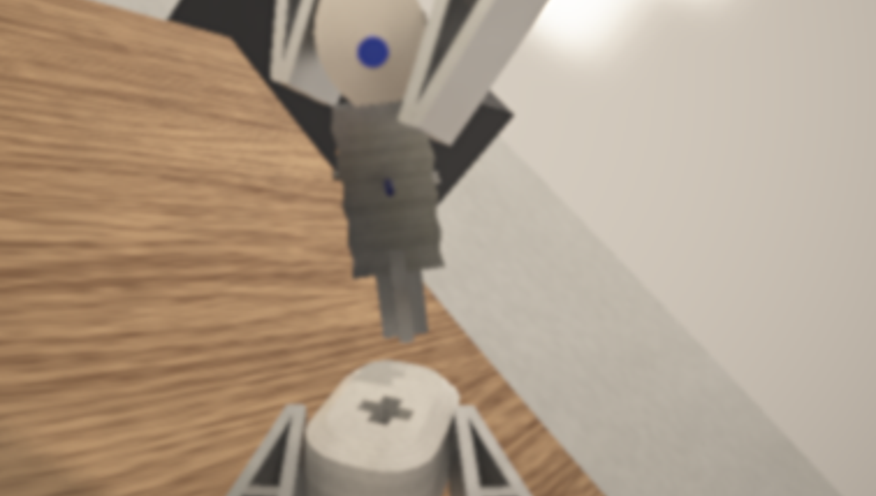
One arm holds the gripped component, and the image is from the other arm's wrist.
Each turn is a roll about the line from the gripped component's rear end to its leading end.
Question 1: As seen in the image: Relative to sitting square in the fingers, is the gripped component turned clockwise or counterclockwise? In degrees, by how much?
29 degrees counterclockwise
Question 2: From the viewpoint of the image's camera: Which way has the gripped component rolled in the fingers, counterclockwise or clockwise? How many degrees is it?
29 degrees counterclockwise
